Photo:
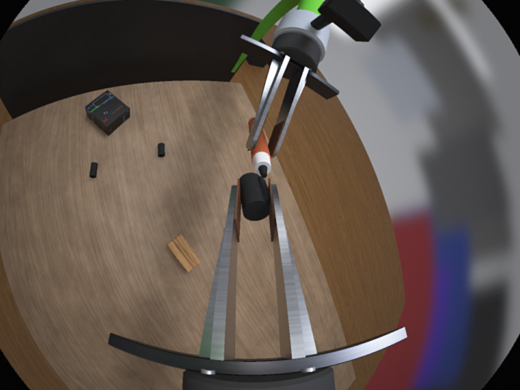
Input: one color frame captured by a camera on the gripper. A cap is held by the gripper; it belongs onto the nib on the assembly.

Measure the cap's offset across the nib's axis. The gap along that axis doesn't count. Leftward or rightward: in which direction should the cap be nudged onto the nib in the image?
Rightward

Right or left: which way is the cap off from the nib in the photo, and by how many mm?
Left, 11 mm

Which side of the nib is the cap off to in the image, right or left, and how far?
Left, 11 mm

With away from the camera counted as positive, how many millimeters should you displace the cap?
-3 mm

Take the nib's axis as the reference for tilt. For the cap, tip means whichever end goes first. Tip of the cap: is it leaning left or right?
Left.

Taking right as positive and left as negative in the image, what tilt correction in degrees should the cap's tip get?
6.0°
